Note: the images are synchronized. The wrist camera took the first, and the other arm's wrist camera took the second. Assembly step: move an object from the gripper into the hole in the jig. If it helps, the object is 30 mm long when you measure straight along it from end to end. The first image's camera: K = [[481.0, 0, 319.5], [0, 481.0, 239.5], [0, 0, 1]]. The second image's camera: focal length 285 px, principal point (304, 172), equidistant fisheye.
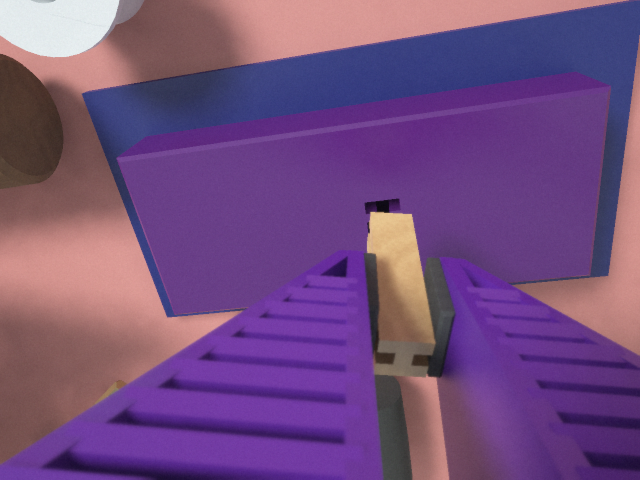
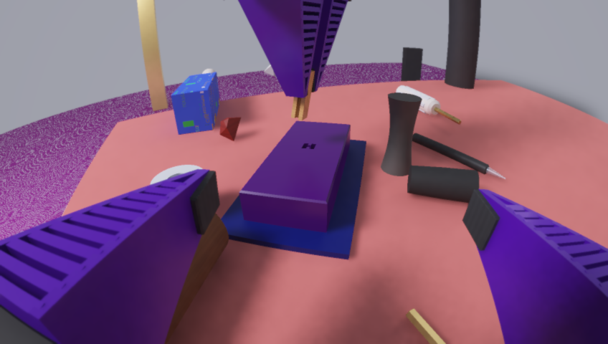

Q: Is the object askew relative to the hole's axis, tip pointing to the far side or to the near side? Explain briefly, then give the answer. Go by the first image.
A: If it were straight, the object would be seen about 27° from end-on
It's seen about 37° from end-on
Its tail end leans 37 - 27 = 10° to the far side, so its tip points to the near side
Answer: near side

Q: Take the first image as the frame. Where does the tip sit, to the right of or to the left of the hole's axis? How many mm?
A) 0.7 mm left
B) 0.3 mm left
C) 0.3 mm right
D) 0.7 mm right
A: D

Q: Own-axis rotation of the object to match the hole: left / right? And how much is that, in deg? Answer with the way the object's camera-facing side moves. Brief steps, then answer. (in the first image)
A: Across its tip, its midline runs from (368, 228) to (408, 230)
Matched to the hole, that would run from (368, 231) to (408, 227)
So it's rolled about 12° right
Answer: left, 12 deg

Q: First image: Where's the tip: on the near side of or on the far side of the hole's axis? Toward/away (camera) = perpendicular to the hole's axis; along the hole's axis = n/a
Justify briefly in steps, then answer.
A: The first image: tip at (388, 229), hole at (383, 216)
The second image: tip at (299, 117), hole at (308, 146)
Let g be the gap along the axis, d the offset away from the first image's camera, and s the offset to the right in the first image
s ≈ 0.7 mm
In the first image it looks 2.5 mm out along the axis: 0.43 g + 0.9 d - 0.01 s = 2.5
In the second image it looks 17.6 mm out along the axis: 0.91 g - 0.1 d + 0.4 s = 17.6
Solving: g = 18.4 mm, d = -6.0 mm
Answer: near side
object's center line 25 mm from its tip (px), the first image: (400, 333)
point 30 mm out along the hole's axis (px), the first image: (391, 291)
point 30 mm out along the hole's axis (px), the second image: (308, 99)
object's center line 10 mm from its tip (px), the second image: (301, 101)
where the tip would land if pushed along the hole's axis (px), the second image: (300, 144)
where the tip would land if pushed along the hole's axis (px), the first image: (384, 191)
